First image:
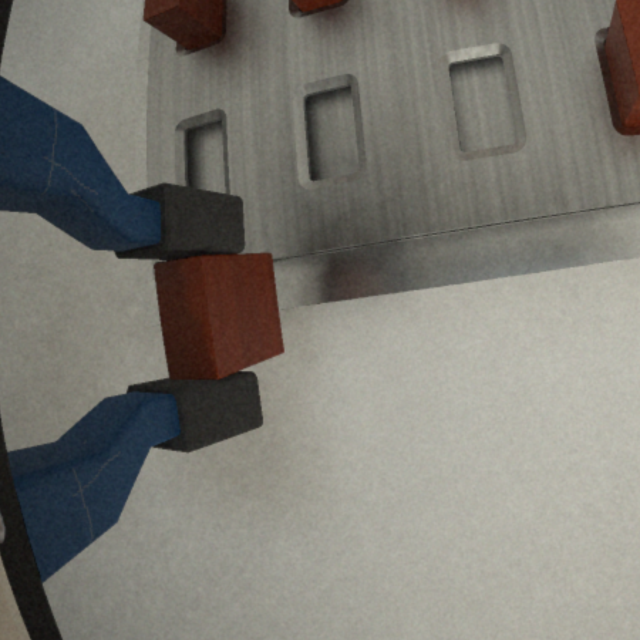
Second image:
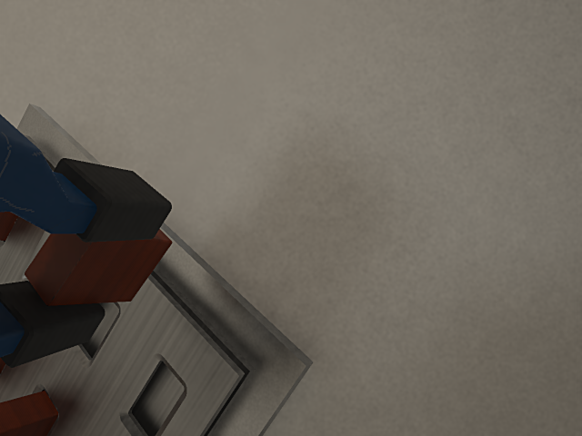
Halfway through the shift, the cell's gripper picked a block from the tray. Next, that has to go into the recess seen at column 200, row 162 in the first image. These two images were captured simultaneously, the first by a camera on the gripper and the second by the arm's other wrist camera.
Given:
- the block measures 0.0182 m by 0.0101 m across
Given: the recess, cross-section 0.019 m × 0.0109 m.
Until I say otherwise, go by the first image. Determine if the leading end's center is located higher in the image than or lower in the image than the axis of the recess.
lower
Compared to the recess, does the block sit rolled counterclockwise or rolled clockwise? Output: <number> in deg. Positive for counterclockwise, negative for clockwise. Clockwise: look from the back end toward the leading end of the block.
-2.4
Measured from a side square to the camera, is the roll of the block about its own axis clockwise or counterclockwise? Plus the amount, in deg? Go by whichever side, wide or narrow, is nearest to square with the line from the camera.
clockwise, 5.7°
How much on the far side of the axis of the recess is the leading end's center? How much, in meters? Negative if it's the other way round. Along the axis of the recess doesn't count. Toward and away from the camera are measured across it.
-0.0270
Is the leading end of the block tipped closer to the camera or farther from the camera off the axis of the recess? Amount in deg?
closer, 1.2°
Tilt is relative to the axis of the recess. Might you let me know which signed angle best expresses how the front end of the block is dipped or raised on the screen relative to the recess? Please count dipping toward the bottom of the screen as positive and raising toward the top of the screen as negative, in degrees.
-4.8°
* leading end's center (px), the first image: (255,305)
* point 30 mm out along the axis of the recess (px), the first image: (109,130)
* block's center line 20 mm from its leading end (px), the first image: (187,319)
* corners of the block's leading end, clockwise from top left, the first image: (227,258), (272,251), (285,353), (239,355)
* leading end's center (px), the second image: (139,259)
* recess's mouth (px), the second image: (151,402)
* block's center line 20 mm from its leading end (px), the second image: (64,253)
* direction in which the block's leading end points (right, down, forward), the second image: [0.35, 0.16, 0.92]
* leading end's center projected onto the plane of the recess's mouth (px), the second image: (174,260)
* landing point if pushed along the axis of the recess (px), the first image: (283,303)
